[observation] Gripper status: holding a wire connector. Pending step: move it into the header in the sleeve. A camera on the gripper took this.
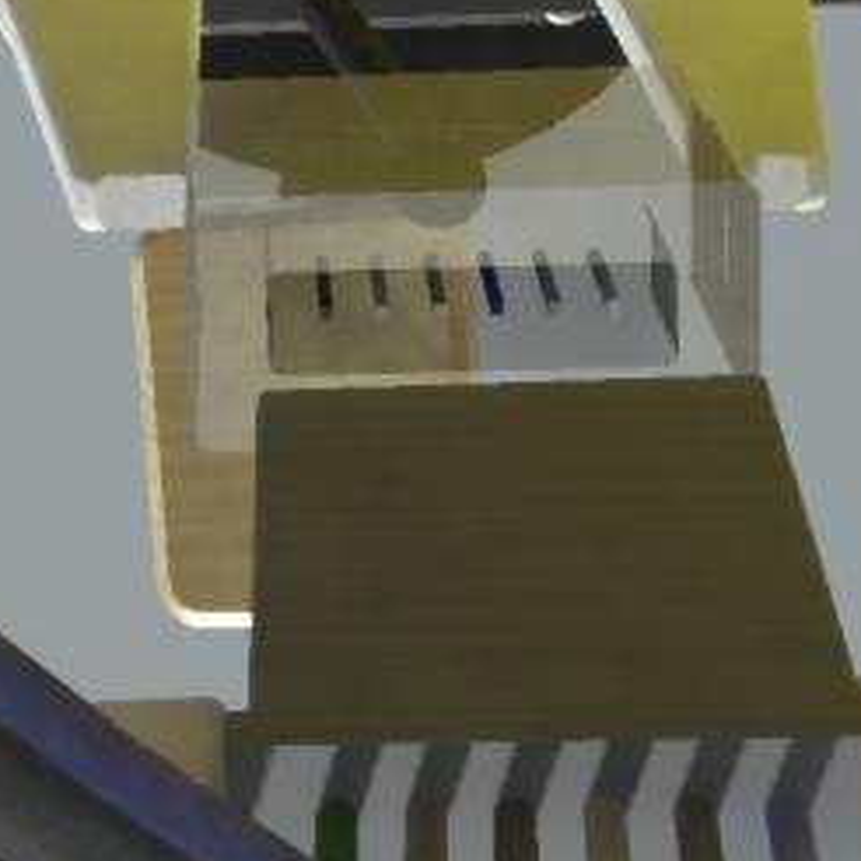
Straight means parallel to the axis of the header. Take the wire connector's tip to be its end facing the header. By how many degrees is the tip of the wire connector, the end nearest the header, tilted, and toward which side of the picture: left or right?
3° to the right
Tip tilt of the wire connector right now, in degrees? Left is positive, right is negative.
-3°
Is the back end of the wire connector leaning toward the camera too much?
No
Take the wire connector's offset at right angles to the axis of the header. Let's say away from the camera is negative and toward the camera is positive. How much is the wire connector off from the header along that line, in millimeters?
+5.5 mm
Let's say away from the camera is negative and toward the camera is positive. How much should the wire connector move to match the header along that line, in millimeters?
-5.5 mm
